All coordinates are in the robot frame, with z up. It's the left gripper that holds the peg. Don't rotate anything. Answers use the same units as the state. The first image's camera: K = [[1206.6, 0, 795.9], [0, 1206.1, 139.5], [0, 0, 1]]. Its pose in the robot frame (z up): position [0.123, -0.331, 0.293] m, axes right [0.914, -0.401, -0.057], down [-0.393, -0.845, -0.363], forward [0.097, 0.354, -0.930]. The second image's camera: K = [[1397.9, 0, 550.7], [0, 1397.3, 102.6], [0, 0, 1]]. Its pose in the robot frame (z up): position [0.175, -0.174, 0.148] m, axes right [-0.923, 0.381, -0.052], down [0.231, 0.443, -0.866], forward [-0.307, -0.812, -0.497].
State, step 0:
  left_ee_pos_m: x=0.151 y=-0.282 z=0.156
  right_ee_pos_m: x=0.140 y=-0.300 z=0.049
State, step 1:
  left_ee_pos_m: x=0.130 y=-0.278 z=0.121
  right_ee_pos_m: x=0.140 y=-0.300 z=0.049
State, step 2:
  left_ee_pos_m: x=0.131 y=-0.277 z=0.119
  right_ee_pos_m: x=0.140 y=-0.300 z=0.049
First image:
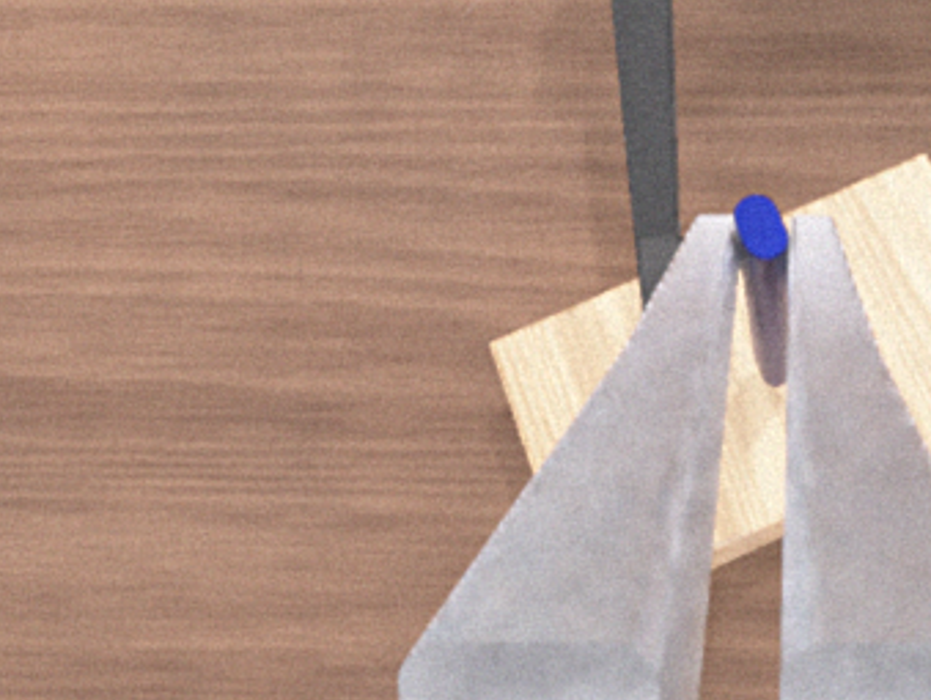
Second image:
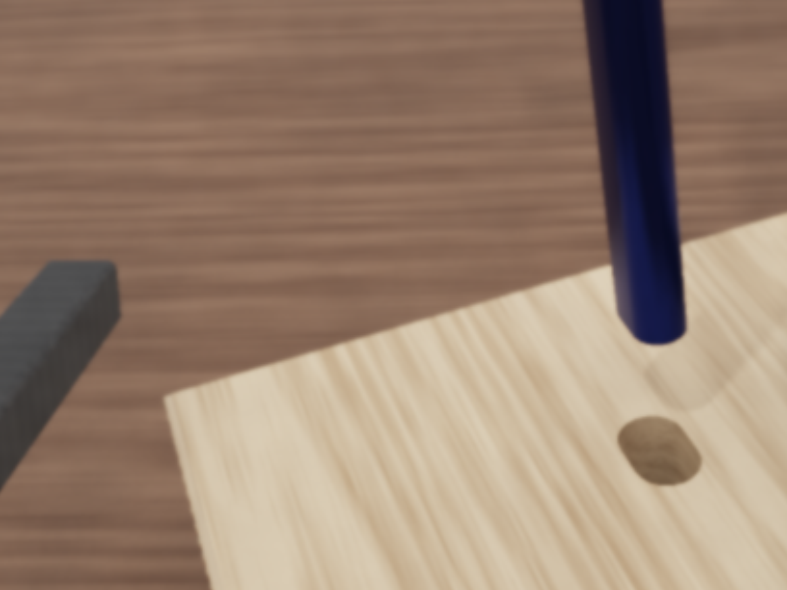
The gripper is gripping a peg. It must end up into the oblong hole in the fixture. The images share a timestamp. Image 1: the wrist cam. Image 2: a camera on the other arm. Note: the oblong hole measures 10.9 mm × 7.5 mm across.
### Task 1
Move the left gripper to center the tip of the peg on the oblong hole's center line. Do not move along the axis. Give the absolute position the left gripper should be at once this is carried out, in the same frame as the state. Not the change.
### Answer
x=0.133 y=-0.271 z=0.119
